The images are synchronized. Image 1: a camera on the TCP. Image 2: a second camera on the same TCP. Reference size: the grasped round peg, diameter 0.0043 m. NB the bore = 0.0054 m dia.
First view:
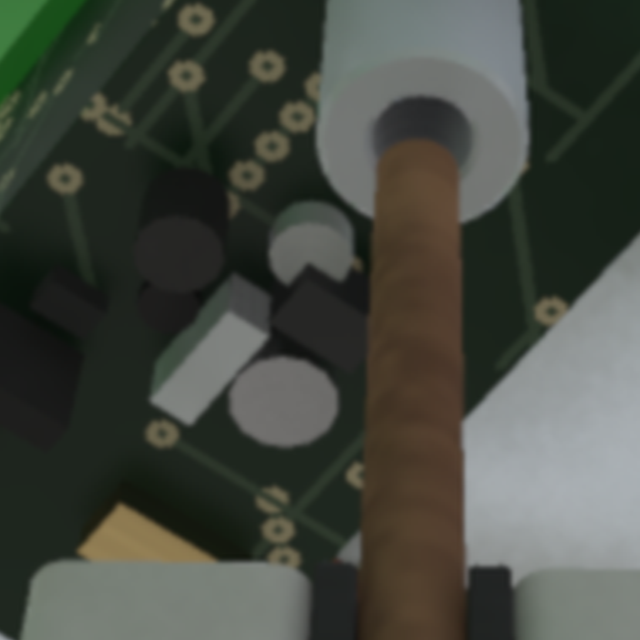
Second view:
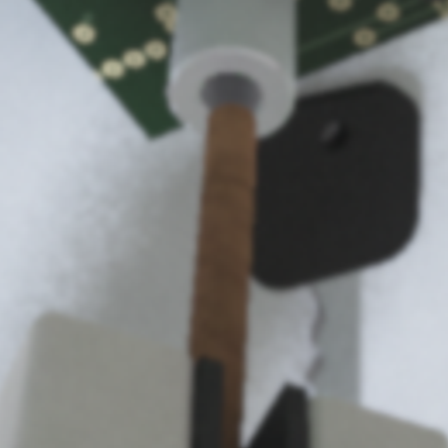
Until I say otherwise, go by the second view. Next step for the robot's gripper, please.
It's lined up and straight, so push it straight in.
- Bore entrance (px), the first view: (422, 143)
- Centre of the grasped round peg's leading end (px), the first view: (417, 175)
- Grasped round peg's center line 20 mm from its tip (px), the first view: (414, 422)
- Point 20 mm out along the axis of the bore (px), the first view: (420, 379)
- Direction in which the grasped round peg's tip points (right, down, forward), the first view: [0.02, -0.39, 0.92]
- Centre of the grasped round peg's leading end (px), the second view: (231, 122)
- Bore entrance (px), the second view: (230, 98)
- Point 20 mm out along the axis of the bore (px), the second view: (219, 273)
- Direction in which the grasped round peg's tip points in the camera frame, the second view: [0.06, -0.56, 0.83]
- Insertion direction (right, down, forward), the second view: [0.05, -0.56, 0.83]
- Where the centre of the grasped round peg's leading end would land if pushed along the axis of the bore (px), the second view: (233, 98)
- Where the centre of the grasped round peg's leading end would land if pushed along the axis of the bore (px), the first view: (417, 143)
